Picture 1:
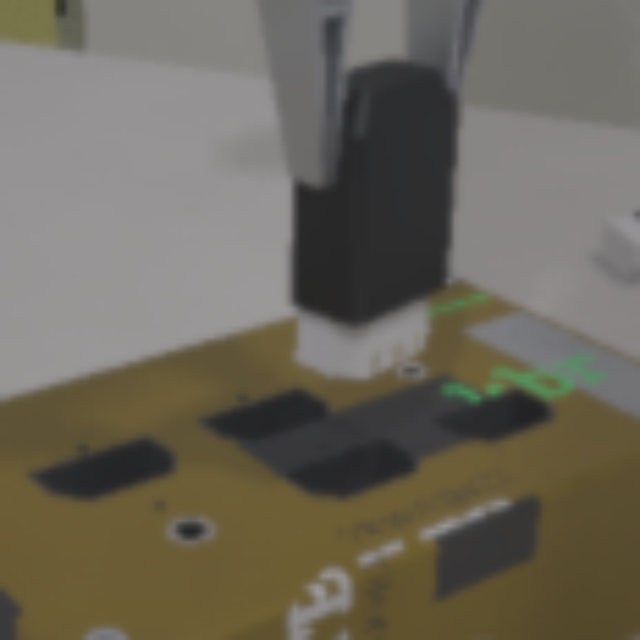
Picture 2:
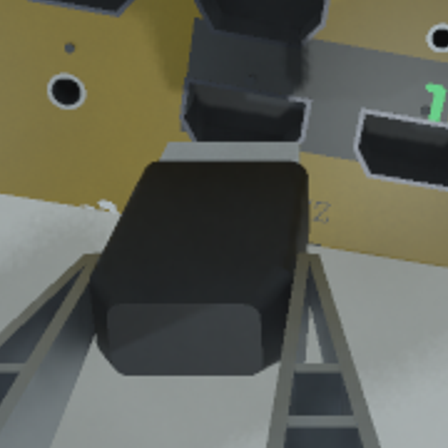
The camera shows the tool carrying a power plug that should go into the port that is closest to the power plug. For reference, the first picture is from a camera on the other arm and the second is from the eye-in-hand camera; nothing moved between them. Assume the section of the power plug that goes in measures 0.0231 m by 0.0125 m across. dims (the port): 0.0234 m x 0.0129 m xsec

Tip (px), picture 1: (367, 353)
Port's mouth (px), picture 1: (356, 469)
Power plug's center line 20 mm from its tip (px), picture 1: (372, 243)
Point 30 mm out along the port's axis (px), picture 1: (363, 312)
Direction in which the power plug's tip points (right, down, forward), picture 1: [-0.04, 0.91, 0.41]
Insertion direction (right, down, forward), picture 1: [-0.04, 0.91, 0.41]
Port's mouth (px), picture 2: (243, 122)
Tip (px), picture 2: (236, 172)
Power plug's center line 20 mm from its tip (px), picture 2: (219, 229)
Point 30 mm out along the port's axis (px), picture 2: (220, 192)
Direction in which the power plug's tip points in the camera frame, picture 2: [0.00, -0.35, 0.94]
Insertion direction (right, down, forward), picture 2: [0.00, -0.35, 0.94]
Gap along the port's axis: 22 mm
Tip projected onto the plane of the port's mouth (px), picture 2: (251, 123)
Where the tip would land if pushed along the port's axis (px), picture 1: (362, 466)
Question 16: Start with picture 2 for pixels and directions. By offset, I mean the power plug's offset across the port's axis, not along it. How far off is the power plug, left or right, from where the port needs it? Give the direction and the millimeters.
2 mm right
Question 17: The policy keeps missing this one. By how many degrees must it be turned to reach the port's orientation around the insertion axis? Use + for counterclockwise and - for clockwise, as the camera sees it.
-11°
